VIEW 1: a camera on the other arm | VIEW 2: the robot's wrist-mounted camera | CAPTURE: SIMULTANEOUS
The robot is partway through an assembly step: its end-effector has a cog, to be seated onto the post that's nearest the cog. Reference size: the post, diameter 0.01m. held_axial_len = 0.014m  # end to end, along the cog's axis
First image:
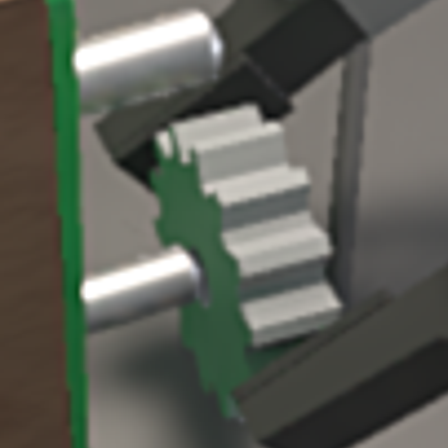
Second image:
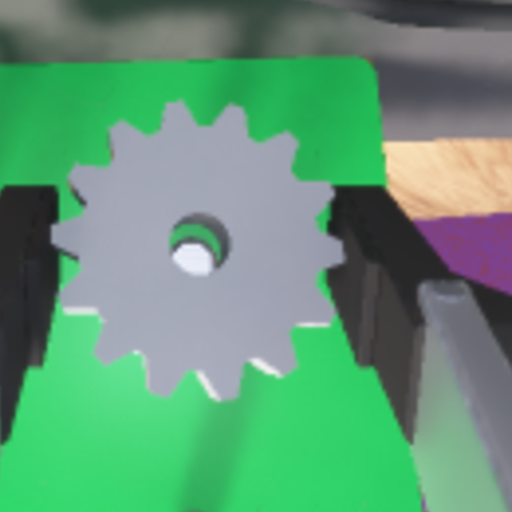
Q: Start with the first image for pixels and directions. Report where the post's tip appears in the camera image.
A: [191, 272]

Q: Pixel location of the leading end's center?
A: [199, 276]

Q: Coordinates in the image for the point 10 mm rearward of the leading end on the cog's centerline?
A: [255, 262]

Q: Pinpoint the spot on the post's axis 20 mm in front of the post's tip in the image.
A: [303, 237]

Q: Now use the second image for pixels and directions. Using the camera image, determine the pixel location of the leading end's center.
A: [191, 251]

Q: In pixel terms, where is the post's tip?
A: [192, 263]

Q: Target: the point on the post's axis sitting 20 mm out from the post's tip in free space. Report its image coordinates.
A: [198, 254]

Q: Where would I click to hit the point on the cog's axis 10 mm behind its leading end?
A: [197, 245]

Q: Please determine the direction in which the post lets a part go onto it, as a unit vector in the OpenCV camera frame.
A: [-0.01, 0.27, 0.96]

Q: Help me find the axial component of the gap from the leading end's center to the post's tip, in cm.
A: 0.1 cm

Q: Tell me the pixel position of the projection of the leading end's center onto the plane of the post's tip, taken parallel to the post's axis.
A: [191, 252]

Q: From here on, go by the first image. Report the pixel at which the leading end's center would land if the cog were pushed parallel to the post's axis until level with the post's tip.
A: [191, 279]

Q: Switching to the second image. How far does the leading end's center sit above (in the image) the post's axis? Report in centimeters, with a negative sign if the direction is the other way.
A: +0.2

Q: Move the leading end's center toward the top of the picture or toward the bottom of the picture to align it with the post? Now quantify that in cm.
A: Down, 0.2 cm

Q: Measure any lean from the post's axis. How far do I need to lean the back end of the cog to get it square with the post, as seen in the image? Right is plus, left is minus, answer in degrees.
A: -3°

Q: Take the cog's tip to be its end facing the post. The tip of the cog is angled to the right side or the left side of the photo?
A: It is angled to the left side.

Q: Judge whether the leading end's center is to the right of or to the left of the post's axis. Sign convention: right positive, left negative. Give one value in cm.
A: 0.0

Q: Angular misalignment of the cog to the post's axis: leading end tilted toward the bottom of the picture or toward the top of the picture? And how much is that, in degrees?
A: Down, 1°
